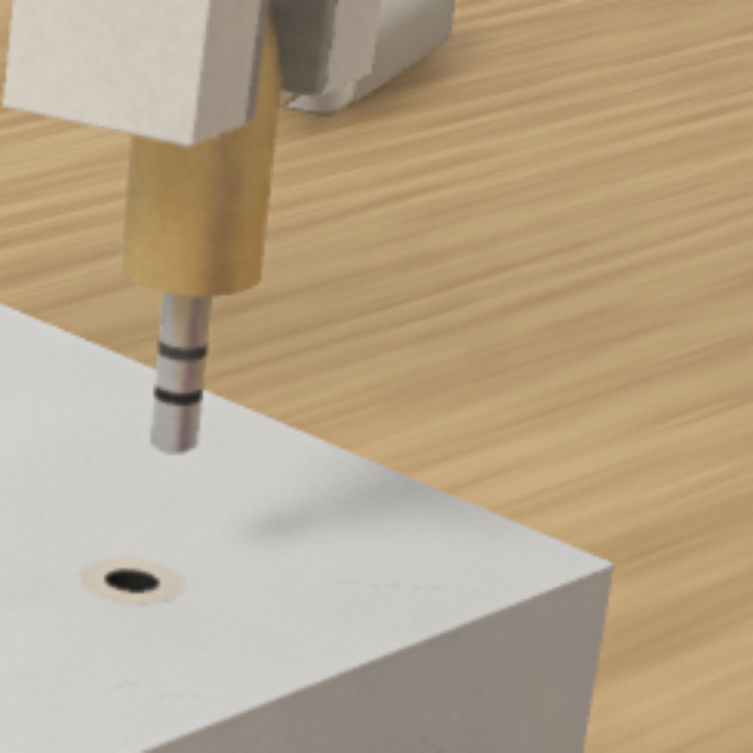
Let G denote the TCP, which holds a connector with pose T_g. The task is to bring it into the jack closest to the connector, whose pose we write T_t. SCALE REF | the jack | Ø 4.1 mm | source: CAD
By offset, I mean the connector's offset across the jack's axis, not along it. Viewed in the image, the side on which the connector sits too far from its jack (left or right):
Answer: Right

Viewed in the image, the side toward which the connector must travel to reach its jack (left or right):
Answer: Left

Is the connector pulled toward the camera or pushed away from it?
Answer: pushed

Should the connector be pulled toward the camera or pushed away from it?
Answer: pulled

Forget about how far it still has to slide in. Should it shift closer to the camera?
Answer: Yes
